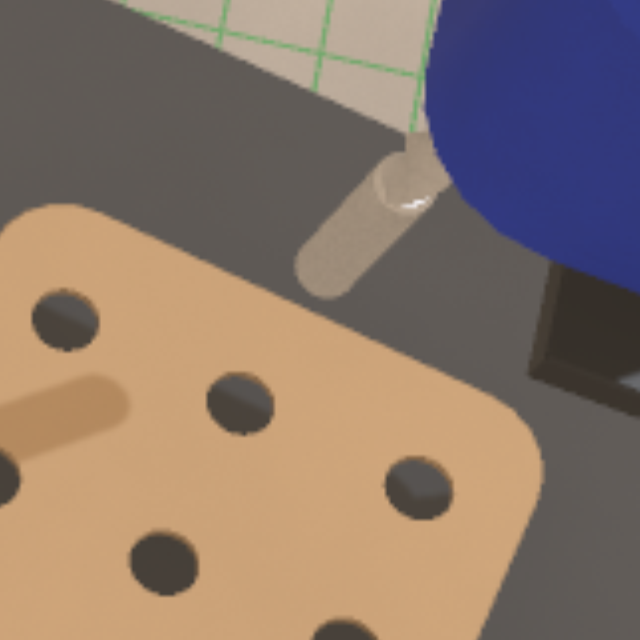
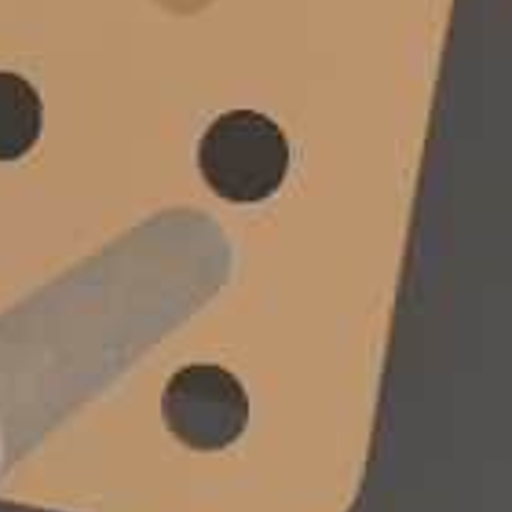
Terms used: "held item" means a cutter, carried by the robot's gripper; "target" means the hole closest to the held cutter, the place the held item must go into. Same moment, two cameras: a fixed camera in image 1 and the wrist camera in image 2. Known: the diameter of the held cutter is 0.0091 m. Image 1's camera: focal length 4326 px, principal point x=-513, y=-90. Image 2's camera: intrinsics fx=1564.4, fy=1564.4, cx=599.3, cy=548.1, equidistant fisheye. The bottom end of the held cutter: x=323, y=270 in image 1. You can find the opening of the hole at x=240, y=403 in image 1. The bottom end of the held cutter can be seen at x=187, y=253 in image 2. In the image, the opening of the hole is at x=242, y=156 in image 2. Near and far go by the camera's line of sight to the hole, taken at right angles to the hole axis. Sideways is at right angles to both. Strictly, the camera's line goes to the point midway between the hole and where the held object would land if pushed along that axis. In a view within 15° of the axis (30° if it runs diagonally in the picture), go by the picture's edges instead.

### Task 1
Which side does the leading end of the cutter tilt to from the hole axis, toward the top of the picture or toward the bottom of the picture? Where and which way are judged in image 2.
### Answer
Up

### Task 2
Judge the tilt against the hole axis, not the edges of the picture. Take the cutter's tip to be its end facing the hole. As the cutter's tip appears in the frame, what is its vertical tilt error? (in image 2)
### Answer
Tip tilted up

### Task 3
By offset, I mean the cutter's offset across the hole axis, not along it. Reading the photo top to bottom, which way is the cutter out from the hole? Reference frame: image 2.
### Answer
Toward the bottom
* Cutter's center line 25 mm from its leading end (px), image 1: x=370, y=220
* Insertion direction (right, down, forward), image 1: [-0.01, 0.50, 0.86]
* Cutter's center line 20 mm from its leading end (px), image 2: x=89, y=324
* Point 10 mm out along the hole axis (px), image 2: x=221, y=165
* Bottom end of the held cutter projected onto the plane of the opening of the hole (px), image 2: x=284, y=197
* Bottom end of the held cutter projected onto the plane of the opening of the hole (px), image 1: x=276, y=384

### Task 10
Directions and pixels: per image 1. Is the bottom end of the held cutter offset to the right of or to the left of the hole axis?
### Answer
Right

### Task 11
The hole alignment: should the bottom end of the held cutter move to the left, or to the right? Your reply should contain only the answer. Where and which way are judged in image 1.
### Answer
Left
